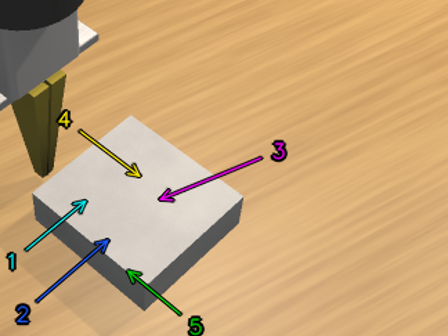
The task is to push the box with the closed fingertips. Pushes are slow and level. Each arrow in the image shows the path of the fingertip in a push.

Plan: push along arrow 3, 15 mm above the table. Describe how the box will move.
It slides along with almost no turn.
